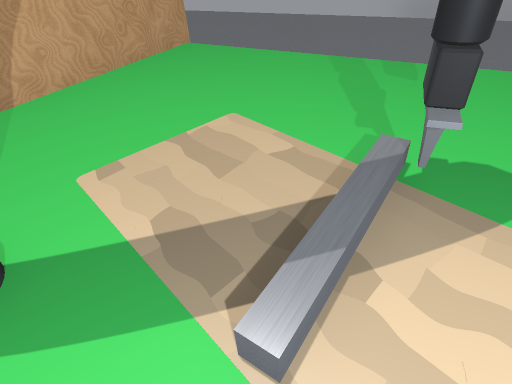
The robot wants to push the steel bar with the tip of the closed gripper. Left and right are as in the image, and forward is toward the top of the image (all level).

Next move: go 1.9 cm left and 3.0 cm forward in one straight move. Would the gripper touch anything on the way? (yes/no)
yes
